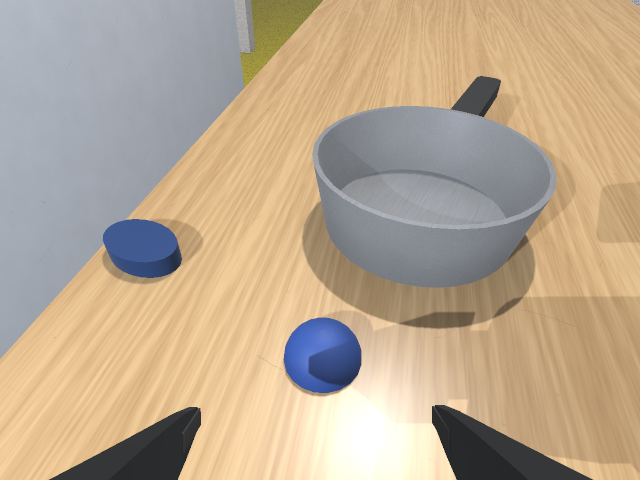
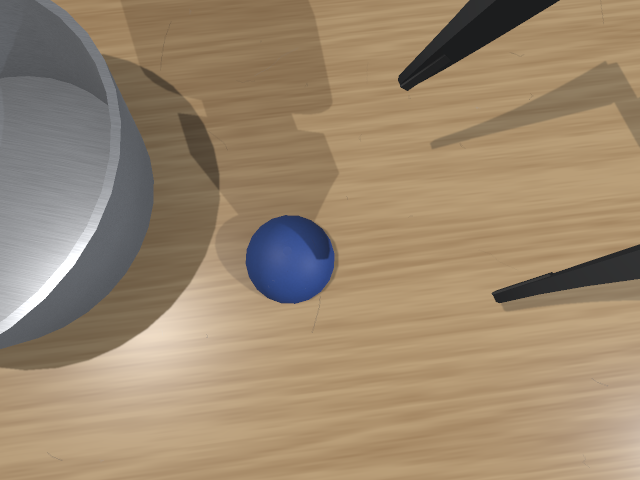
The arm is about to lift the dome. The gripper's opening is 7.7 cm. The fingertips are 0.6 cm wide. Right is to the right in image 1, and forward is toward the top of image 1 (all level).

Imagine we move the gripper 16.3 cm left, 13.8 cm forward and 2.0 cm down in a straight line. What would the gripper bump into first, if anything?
Nothing
